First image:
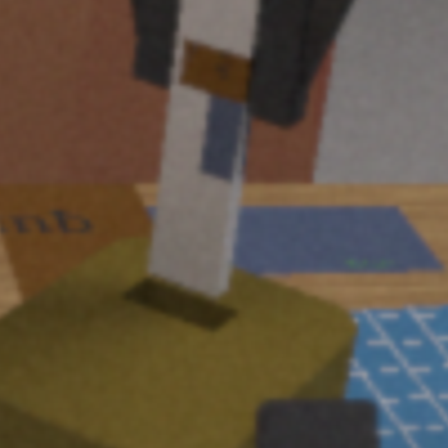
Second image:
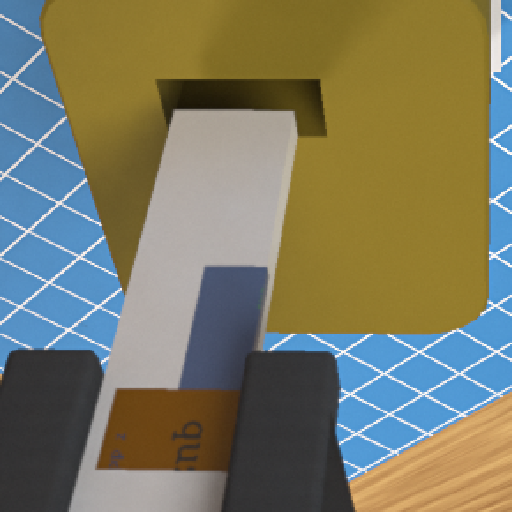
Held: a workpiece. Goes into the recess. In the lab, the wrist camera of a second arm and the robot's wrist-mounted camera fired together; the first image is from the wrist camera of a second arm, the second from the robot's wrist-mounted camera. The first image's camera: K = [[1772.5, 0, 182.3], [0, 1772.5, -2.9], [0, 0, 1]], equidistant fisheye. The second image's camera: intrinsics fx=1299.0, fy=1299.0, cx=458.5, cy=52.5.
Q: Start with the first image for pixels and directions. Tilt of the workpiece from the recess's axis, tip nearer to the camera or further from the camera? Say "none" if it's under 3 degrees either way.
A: none
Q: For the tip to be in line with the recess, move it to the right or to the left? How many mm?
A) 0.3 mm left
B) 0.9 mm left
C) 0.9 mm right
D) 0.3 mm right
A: B
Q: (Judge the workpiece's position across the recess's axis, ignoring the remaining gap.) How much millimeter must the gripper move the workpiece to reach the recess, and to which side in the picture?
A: 0.9 mm to the left
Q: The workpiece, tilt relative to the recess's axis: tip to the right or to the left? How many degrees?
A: 0 degrees
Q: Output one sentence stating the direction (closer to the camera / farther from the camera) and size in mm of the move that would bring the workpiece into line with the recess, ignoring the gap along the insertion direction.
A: Move it 1.6 mm closer to the camera.
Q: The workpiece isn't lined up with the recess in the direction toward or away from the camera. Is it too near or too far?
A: Too far
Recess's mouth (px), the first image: (179, 304)
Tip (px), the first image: (187, 285)
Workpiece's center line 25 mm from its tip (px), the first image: (203, 162)
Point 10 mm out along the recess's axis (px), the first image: (186, 256)
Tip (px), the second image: (237, 117)
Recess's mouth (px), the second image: (242, 108)
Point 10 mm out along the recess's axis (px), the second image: (230, 169)
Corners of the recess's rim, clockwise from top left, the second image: (155, 79), (319, 79), (327, 136), (169, 136)
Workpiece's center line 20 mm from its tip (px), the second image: (209, 248)
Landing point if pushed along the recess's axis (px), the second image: (241, 98)
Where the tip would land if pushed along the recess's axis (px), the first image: (185, 300)
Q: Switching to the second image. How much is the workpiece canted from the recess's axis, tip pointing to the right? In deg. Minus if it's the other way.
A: 0
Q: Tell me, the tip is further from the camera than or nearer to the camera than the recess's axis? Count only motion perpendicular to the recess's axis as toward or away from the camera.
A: Nearer
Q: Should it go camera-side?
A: No.
